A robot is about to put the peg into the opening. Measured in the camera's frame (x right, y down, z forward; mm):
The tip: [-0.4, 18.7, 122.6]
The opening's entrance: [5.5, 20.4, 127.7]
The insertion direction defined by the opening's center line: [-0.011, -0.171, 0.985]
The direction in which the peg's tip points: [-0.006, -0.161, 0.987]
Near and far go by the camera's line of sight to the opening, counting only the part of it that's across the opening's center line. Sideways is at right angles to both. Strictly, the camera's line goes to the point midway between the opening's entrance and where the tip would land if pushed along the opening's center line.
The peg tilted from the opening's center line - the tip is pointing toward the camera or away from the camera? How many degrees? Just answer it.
1° away

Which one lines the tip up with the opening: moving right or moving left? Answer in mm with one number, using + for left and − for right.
-5.6

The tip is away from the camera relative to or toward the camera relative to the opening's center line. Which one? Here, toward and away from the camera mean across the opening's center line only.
toward
